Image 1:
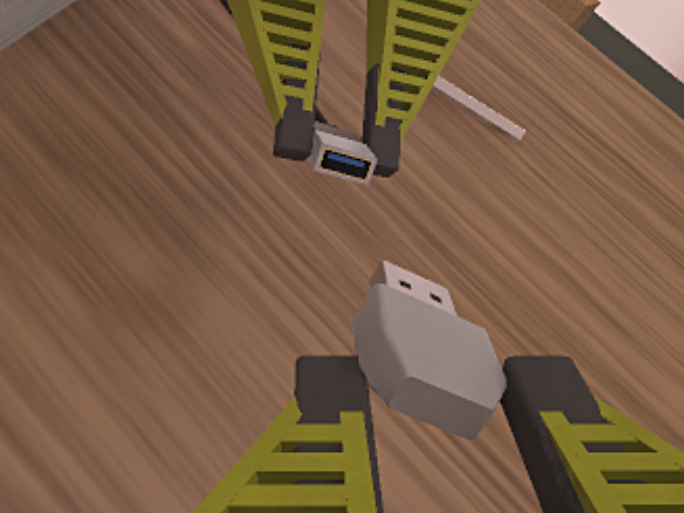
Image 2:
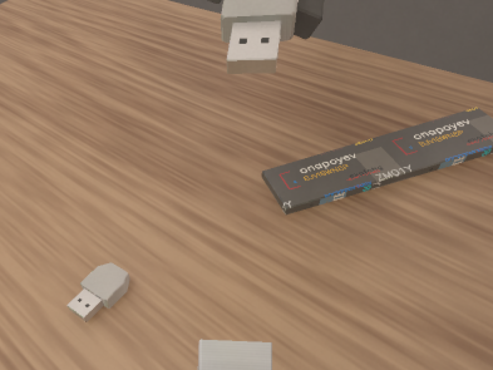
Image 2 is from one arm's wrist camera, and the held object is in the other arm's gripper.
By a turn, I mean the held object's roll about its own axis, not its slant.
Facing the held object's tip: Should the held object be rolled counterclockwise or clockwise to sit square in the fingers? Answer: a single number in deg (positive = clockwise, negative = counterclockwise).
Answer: 26

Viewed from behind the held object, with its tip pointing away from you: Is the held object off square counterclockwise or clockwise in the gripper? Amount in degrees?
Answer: Clockwise, 26°

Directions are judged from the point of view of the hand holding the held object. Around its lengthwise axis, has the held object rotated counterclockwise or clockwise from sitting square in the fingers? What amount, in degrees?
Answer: Clockwise, 26°

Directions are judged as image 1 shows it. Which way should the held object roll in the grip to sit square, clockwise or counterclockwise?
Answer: Counterclockwise
